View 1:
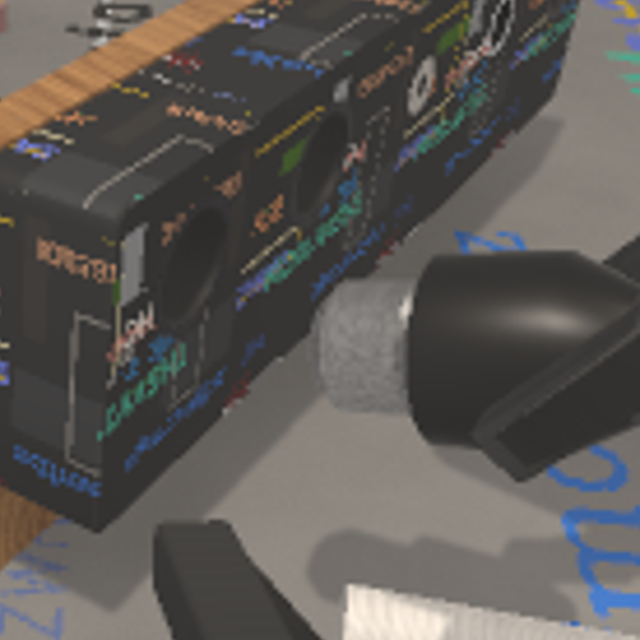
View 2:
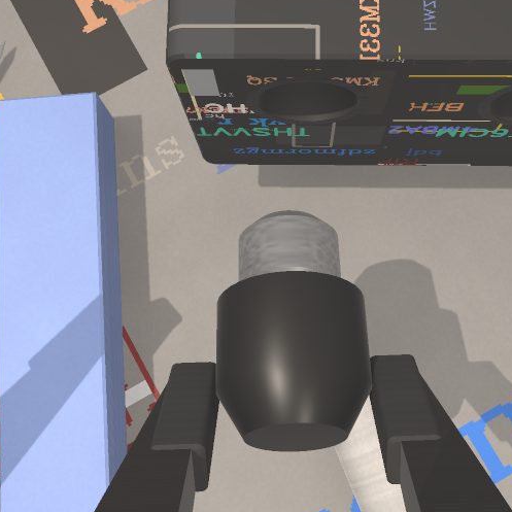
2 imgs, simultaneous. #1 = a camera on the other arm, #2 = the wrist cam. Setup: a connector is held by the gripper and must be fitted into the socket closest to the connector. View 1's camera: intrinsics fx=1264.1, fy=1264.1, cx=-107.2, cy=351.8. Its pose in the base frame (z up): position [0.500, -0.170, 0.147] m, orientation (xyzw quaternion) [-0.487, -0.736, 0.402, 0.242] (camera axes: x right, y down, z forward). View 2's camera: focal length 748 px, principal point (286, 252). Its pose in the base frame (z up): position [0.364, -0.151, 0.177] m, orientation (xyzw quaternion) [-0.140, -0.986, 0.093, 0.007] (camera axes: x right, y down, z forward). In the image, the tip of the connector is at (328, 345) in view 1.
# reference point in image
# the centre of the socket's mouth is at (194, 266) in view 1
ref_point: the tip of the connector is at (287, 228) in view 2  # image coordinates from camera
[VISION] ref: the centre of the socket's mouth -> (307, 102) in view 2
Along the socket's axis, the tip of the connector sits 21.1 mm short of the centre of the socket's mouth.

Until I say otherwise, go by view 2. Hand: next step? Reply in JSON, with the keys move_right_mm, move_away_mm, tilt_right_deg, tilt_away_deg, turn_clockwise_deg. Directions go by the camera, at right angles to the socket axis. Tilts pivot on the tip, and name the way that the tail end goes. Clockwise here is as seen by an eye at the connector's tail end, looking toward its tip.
{"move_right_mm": 3.2, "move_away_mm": -2.6, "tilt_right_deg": -3, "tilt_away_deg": 19, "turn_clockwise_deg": 0}
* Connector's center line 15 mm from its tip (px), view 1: (450, 349)
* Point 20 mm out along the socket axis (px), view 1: (334, 314)
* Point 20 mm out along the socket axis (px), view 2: (307, 218)
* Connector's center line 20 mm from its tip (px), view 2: (292, 340)
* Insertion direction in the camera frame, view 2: [0.01, -0.98, 0.18]
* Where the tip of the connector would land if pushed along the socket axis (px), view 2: (289, 108)
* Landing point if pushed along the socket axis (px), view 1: (181, 292)
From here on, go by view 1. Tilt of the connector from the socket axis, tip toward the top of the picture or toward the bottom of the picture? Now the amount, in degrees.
17 degrees down
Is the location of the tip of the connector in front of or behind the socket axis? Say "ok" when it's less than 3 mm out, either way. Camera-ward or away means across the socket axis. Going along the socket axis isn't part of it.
ok
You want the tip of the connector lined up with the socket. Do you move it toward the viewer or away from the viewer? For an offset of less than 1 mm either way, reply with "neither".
Away
